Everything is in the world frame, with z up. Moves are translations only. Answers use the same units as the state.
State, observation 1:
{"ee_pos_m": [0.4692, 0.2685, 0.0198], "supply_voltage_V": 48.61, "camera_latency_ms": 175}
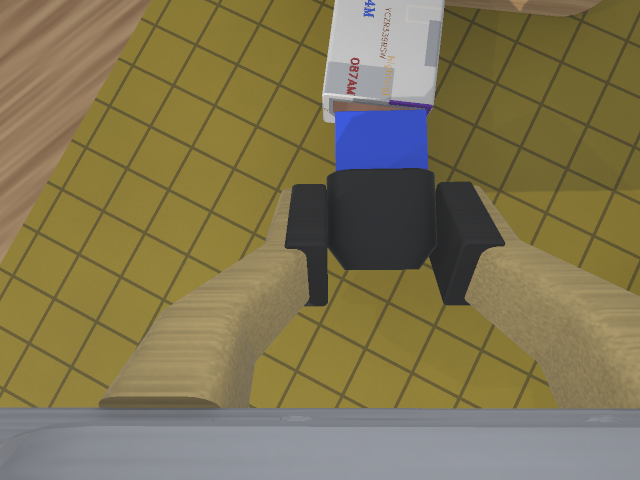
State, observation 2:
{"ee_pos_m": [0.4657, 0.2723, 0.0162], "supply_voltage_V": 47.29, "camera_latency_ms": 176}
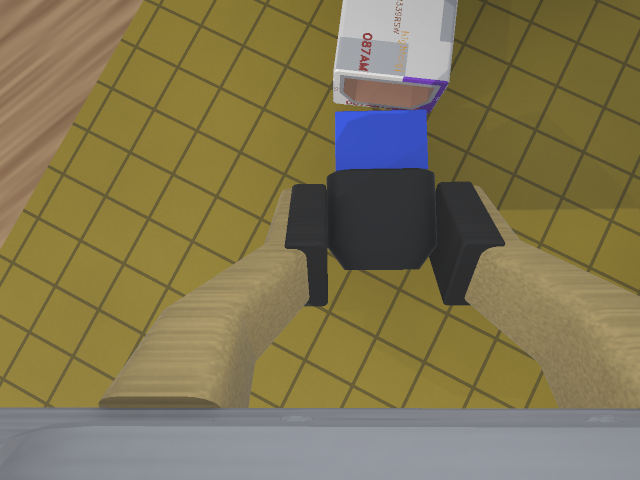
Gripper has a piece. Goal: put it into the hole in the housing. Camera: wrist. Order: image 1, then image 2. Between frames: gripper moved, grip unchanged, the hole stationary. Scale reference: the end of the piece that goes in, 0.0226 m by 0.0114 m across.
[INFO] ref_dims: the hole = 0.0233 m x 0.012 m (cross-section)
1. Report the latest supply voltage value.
47.29 V
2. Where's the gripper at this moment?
[0.4657, 0.2723, 0.0162]
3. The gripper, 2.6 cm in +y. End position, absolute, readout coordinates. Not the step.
[0.4657, 0.2983, 0.0162]
